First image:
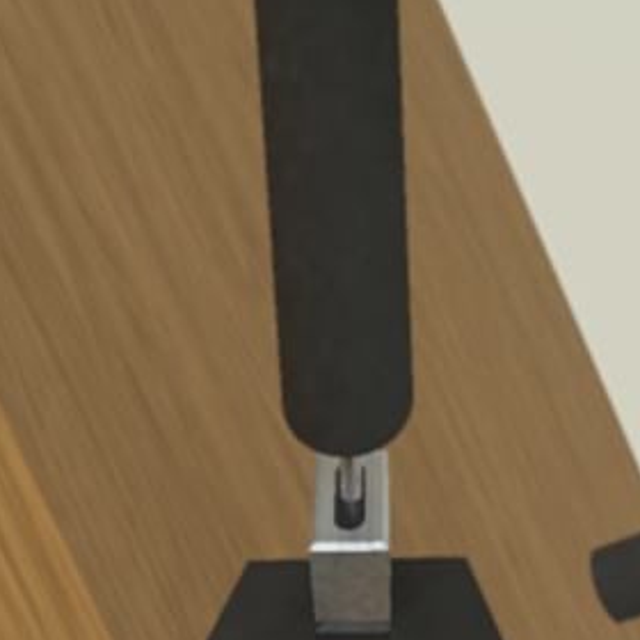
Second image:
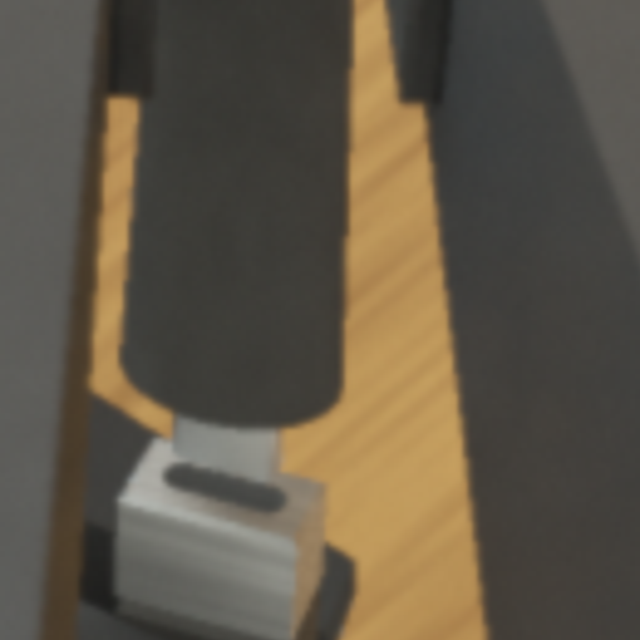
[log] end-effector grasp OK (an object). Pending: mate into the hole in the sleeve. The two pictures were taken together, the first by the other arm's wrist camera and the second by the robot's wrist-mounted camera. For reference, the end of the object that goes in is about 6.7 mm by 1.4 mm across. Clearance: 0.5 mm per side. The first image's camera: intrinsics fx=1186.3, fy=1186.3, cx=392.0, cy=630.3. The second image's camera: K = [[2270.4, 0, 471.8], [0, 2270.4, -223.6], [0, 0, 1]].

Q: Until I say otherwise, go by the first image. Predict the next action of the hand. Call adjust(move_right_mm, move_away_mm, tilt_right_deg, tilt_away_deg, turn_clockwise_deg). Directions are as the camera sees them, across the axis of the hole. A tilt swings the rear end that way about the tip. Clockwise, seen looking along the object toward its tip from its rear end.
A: adjust(-0.2, -0.1, 0, 0, 0)
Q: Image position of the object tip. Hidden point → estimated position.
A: [351, 472]
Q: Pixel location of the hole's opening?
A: [349, 495]
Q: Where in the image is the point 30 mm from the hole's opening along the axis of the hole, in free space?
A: [326, 86]
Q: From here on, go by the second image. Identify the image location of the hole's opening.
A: [224, 487]
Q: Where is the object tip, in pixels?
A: [225, 462]
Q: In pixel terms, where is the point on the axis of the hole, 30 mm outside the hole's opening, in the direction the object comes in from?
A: [247, 56]
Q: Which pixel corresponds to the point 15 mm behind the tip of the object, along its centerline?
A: [237, 254]
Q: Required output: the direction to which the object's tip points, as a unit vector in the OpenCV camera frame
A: [-0.09, 0.90, 0.43]
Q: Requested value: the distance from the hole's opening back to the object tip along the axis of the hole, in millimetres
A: 2.1
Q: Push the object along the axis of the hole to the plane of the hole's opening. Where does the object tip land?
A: [224, 490]
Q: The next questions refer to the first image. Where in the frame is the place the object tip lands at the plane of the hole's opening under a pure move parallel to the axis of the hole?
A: [353, 494]
